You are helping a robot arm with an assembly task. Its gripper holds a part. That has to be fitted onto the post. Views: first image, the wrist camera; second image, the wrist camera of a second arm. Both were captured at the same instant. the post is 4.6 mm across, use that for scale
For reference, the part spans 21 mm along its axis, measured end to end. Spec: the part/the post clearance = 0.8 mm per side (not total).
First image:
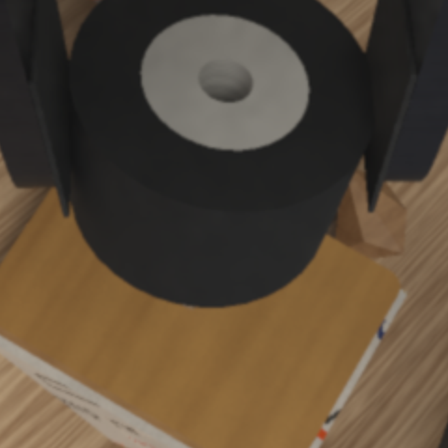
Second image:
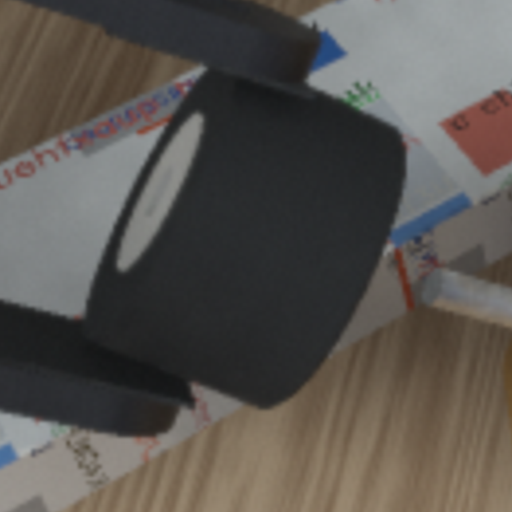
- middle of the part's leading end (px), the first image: (200, 196)
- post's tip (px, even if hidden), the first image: (198, 220)
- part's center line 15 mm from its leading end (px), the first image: (217, 118)
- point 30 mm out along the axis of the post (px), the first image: (207, 110)
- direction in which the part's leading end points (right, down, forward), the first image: [-0.12, 0.35, 0.93]
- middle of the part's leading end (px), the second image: (332, 267)
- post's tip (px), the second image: (432, 286)
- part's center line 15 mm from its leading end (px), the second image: (211, 213)
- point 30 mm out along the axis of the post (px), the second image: (197, 220)
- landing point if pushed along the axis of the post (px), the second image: (441, 297)
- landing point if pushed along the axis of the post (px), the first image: (196, 239)
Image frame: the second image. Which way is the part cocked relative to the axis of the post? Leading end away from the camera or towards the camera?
towards
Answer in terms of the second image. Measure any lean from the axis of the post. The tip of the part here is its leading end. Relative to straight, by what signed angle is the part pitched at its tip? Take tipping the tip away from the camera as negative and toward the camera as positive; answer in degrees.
+9°
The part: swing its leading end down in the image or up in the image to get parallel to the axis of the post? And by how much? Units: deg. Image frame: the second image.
8 deg up
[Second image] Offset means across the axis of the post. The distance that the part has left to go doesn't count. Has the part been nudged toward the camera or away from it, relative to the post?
Toward it
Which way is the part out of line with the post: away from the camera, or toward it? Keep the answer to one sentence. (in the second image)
It is out of line toward the camera.
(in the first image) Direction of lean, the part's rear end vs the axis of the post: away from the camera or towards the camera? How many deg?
11 deg away
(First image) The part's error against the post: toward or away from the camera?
Toward
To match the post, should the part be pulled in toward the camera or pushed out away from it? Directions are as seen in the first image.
Pushed out
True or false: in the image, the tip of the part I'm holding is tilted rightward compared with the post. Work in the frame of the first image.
False
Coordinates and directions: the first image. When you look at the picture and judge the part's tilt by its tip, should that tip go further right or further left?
The tip should go further right.
